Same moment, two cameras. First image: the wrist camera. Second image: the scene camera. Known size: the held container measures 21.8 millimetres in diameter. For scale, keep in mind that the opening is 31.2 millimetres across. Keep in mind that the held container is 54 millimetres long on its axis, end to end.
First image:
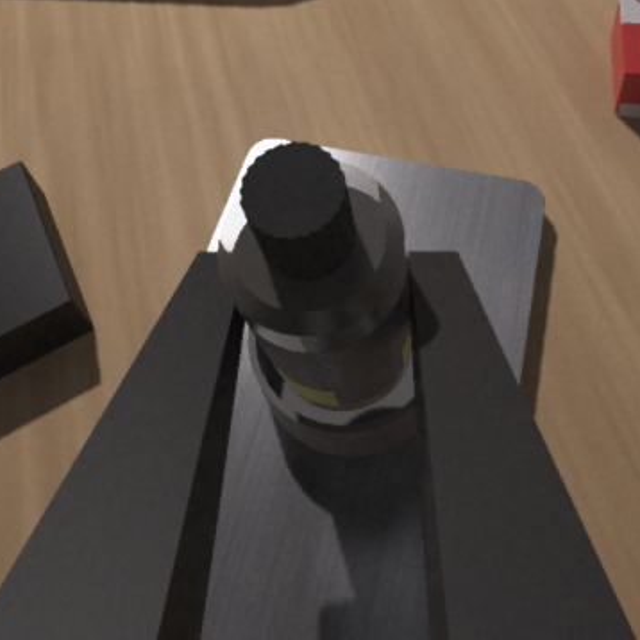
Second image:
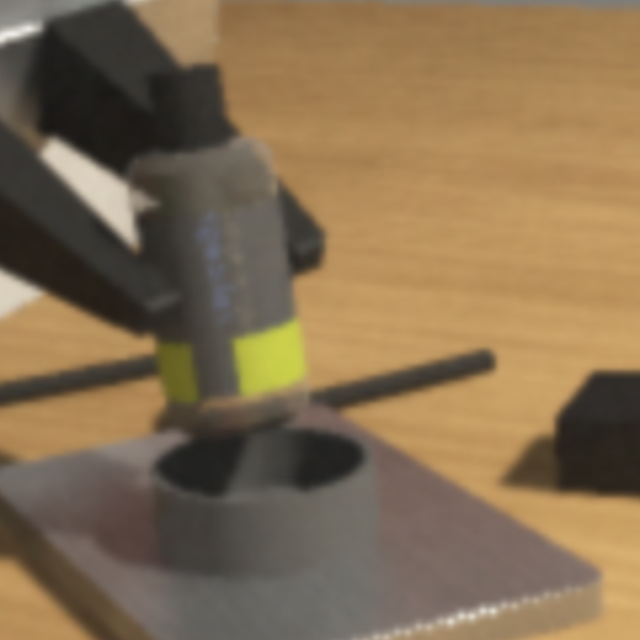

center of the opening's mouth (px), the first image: x=348, y=328
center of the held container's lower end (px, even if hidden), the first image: x=344, y=341
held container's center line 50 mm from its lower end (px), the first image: x=298, y=206
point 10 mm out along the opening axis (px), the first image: x=342, y=302
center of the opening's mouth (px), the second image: x=262, y=461
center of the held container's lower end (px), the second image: x=241, y=422
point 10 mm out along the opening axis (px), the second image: x=256, y=398
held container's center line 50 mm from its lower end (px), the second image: x=187, y=98
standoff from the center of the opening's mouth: 5.2 mm
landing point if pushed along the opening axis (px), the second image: x=244, y=455
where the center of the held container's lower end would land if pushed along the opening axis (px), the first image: x=347, y=354

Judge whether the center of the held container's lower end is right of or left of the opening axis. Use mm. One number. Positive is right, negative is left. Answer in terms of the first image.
-1.0

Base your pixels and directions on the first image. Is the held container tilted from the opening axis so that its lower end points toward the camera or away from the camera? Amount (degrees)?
away, 7.0 degrees

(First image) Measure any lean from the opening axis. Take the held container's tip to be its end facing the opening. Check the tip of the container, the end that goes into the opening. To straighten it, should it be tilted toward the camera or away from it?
Toward the camera

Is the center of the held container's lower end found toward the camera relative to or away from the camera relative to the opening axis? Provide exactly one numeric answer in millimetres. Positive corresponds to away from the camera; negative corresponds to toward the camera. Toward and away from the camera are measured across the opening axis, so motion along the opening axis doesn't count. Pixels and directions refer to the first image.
-4.3

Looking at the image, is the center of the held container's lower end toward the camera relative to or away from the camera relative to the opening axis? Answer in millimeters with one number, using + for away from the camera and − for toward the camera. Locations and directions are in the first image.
-4.3

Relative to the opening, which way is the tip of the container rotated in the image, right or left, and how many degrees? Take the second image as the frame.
Right, 4.3 degrees

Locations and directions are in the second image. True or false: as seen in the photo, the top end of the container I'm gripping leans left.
True
